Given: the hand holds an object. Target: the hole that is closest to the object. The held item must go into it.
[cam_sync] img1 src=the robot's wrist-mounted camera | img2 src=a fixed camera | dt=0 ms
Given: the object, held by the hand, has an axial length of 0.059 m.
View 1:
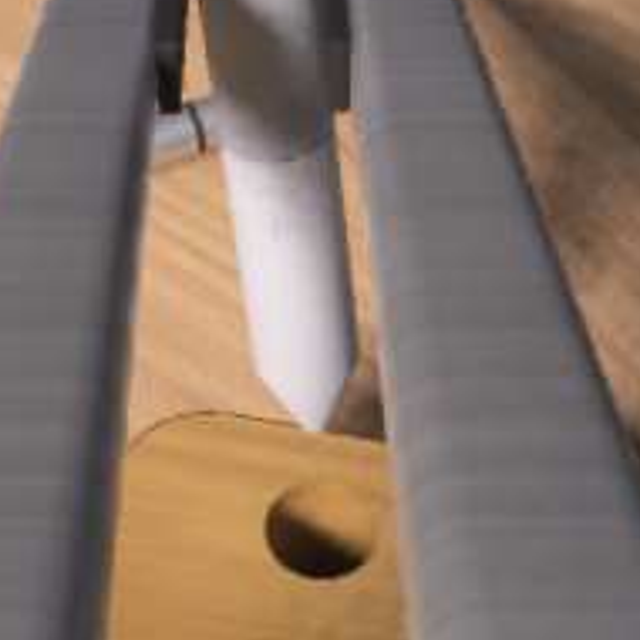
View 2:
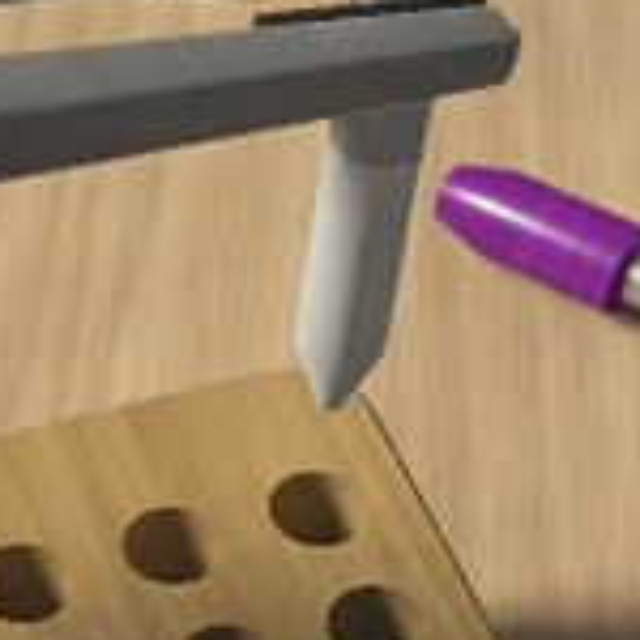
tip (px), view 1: (315,423)
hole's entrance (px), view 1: (321,529)
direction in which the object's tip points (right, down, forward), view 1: [0.12, 0.85, 0.51]
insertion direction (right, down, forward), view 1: [0.01, 0.78, 0.63]
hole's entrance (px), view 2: (317,508)
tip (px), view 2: (329,405)
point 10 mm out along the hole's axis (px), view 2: (326,438)
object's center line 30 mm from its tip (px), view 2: (377,129)
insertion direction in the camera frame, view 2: [-0.04, 0.66, 0.75]
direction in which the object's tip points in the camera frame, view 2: [-0.10, 0.77, 0.63]
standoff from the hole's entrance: 13.7 mm
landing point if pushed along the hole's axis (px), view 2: (316,502)
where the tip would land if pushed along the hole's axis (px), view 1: (313,525)
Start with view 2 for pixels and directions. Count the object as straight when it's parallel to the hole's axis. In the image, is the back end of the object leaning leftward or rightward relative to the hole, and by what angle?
Rightward, 2.0°
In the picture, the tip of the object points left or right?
left
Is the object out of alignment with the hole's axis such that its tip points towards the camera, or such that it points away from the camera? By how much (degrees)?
towards, 9.6 degrees
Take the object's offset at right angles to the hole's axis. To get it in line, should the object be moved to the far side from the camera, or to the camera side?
To the camera side, 0.7 mm.
